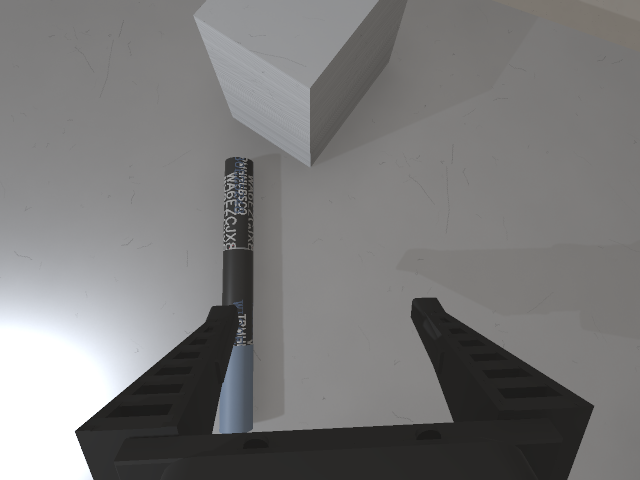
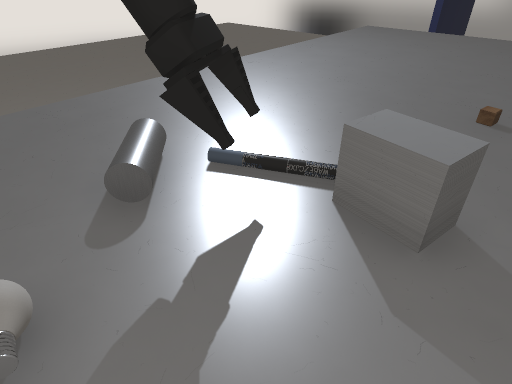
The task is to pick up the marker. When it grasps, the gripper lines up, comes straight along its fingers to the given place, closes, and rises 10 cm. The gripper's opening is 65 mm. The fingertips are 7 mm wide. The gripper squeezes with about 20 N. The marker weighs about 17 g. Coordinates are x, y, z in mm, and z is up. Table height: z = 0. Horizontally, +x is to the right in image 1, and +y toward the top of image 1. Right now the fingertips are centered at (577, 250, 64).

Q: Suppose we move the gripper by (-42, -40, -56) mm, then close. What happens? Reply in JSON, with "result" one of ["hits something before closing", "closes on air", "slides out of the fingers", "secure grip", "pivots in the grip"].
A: {"result": "secure grip"}

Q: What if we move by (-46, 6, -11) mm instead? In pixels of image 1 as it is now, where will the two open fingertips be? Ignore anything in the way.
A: (129, 299) and (291, 293)

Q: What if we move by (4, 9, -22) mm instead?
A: (257, 294) and (404, 288)
